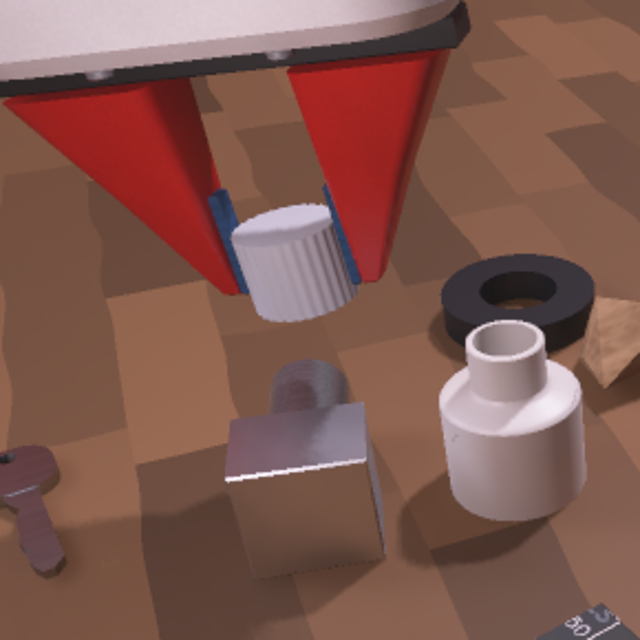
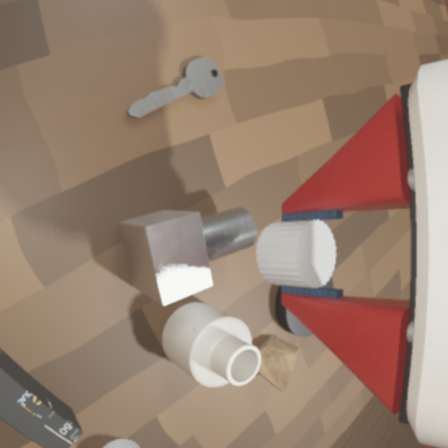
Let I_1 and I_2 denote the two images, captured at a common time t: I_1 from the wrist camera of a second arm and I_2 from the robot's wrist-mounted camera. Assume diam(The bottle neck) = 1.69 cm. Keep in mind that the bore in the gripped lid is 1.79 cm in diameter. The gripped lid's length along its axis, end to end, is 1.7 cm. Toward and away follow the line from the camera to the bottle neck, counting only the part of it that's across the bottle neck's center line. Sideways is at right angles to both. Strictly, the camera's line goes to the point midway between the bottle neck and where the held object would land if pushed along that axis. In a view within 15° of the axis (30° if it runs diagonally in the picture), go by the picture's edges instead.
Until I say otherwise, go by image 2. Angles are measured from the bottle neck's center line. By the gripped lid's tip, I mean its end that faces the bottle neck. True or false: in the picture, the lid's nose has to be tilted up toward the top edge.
True

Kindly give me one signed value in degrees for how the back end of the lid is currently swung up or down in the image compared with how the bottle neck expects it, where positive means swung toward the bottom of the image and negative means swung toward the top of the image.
-7.6°
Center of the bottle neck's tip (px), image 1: (504, 339)
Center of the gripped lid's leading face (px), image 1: (308, 297)
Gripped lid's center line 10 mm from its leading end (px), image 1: (294, 255)
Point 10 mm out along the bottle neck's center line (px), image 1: (500, 298)
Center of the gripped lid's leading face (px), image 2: (278, 253)
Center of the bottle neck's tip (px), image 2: (244, 365)
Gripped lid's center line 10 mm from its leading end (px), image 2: (300, 253)
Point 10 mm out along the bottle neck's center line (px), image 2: (262, 376)
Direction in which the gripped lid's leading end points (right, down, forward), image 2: [-0.70, 0.00, 0.71]
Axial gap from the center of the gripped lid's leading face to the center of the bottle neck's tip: 0.52 cm
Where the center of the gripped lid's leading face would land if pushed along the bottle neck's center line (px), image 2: (268, 251)
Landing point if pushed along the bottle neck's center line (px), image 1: (312, 318)
